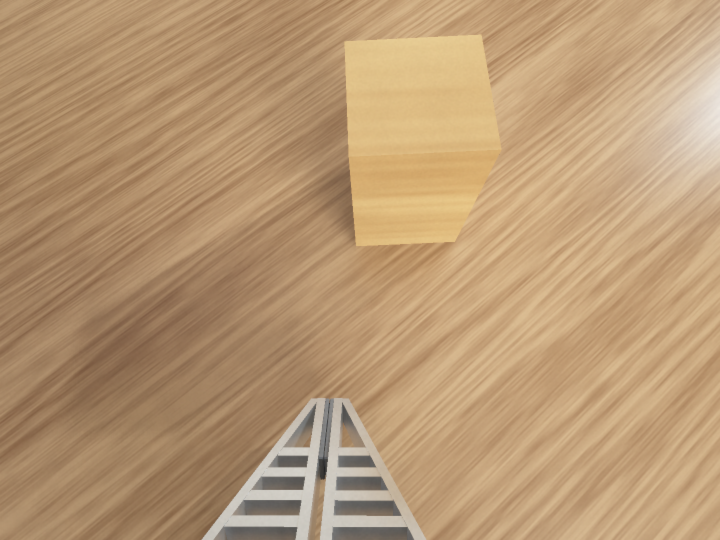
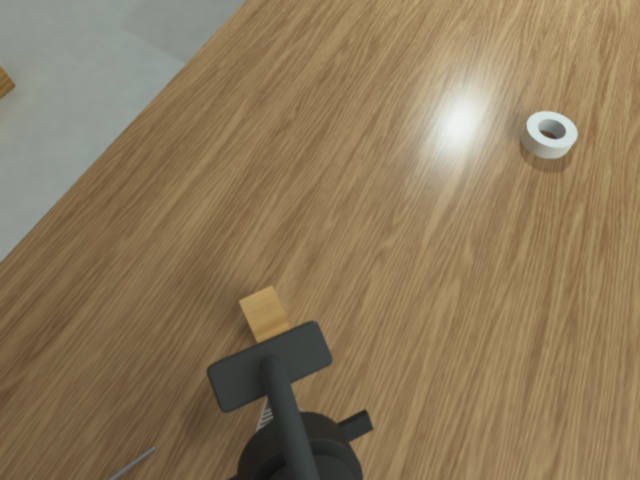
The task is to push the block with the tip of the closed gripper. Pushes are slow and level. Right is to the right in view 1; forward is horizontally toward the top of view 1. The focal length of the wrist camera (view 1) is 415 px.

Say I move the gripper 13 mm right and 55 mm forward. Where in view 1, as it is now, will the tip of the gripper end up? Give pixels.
(376, 213)

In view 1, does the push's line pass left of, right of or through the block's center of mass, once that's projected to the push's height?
Left of it

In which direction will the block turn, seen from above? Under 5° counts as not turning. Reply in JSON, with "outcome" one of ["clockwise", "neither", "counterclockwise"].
{"outcome": "clockwise"}
